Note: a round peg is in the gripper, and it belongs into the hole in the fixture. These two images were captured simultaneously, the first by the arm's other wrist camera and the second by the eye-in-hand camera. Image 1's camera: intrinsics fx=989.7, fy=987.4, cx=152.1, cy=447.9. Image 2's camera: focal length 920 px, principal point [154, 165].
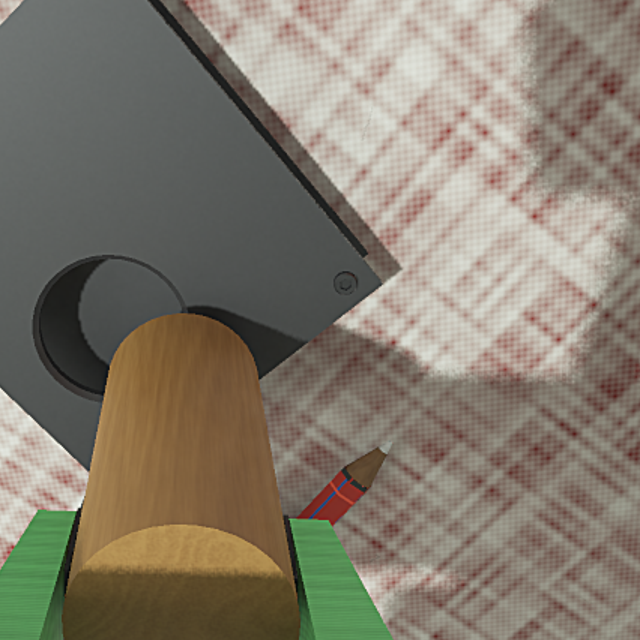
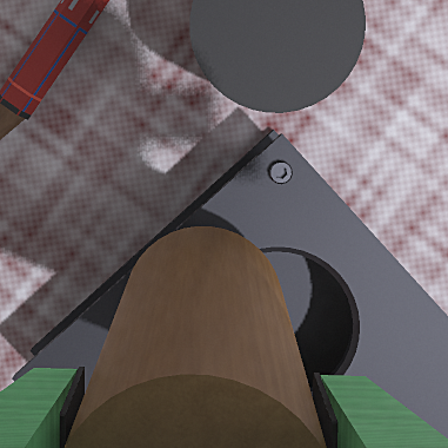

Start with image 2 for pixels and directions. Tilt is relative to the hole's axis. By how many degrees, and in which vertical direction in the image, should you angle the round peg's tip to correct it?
2° down

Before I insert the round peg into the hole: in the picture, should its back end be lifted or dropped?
Lifted

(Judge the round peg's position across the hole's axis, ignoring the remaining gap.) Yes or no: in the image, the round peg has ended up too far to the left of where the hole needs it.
Yes

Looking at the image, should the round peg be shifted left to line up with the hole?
No

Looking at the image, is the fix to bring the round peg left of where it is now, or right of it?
The fix is to bring it right.

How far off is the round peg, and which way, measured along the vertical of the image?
7.2 mm toward the top
